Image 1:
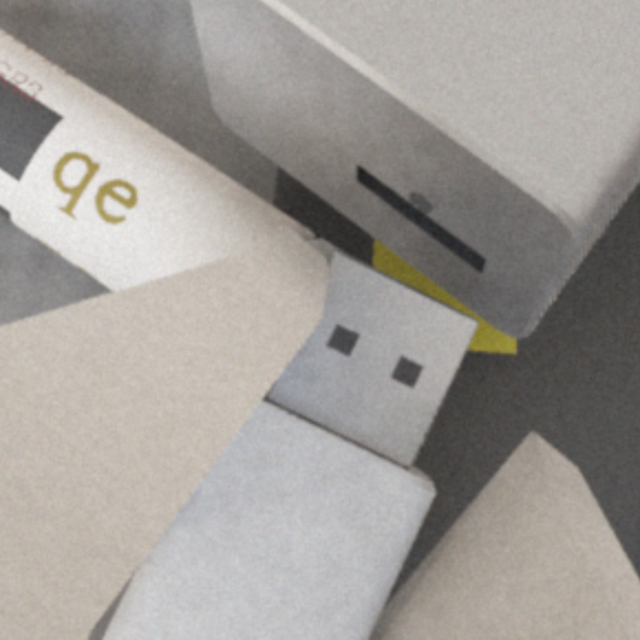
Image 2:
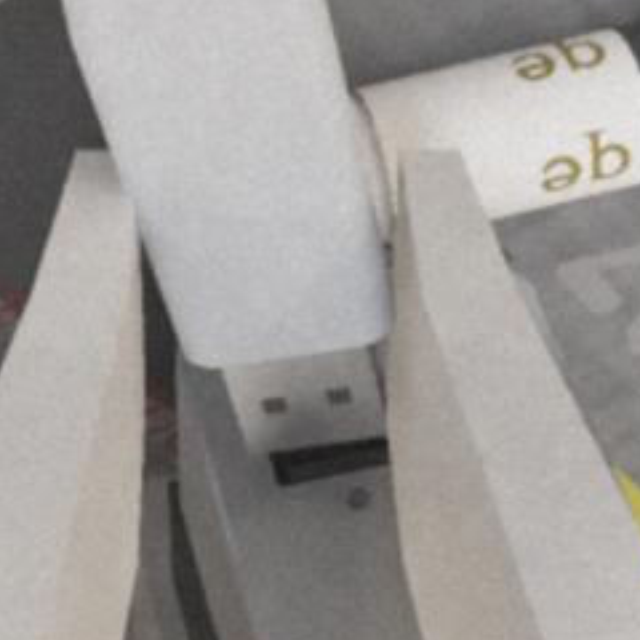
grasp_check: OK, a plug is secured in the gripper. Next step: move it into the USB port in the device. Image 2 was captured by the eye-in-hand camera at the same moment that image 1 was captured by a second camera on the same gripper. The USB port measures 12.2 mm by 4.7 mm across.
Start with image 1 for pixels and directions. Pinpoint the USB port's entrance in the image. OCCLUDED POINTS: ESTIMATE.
[419, 218]
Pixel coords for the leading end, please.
[404, 283]
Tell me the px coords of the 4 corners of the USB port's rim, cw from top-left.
[356, 162], [486, 259], [481, 274], [355, 180]
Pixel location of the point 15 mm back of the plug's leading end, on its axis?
[316, 469]
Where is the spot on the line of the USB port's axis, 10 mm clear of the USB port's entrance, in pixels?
[339, 322]
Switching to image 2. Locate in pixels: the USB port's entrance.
[340, 449]
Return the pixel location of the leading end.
[320, 426]
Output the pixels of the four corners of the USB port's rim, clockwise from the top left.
[264, 441], [401, 412], [418, 457], [278, 487]
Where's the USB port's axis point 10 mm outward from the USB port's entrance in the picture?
[347, 383]
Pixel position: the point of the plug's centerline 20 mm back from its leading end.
[268, 253]
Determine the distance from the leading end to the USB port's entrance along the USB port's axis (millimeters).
5
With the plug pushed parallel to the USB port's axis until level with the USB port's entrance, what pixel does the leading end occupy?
[317, 456]
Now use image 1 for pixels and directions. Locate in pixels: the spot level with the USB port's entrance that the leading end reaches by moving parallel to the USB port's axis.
[441, 234]
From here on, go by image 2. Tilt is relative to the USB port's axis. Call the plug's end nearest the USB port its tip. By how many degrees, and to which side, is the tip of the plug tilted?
14° to the right
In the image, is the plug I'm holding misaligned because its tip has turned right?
Yes
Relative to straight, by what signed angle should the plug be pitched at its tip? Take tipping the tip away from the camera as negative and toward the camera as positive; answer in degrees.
-8°
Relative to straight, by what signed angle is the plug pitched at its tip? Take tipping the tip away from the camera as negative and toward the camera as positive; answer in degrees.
+8°
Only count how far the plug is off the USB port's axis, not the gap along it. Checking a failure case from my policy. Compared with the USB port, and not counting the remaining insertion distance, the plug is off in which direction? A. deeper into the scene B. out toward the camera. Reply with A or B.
B
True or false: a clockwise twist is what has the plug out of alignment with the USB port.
True
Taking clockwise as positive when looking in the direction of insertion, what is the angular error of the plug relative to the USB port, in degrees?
14°
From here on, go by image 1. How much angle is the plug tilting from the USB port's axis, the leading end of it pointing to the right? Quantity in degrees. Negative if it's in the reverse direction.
-12
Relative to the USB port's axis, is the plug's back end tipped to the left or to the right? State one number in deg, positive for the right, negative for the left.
12
